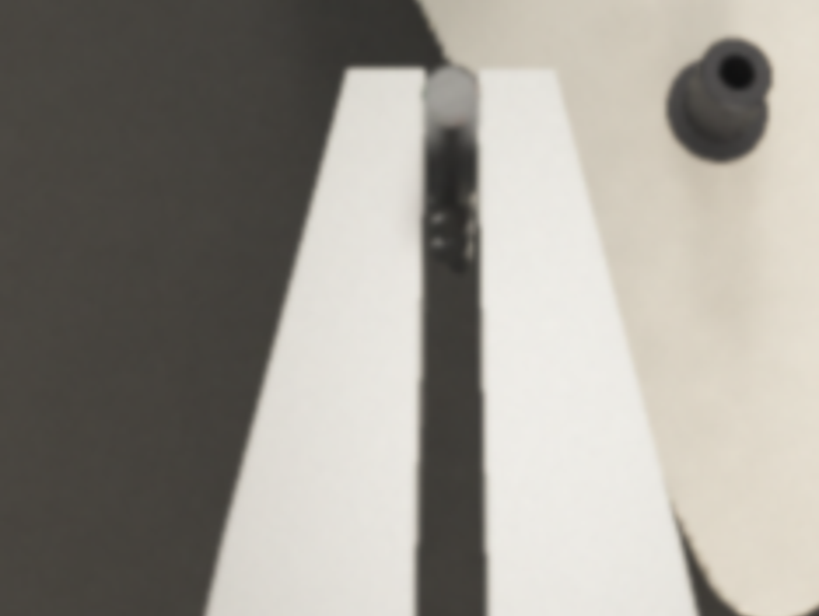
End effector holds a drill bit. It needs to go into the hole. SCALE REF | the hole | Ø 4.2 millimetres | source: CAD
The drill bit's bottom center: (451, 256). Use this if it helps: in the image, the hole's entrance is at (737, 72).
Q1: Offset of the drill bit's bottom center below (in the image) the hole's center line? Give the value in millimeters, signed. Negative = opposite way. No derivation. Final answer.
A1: 23

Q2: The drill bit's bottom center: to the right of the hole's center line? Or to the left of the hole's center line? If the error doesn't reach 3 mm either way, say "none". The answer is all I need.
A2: left

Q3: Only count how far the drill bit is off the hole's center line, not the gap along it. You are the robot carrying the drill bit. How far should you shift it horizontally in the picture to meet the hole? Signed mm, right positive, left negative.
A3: +32 mm

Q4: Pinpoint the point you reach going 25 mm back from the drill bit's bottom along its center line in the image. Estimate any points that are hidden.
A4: (451, 195)

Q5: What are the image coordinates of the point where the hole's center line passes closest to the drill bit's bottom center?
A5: (765, 18)

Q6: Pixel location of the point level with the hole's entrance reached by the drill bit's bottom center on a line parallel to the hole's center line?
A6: (451, 290)
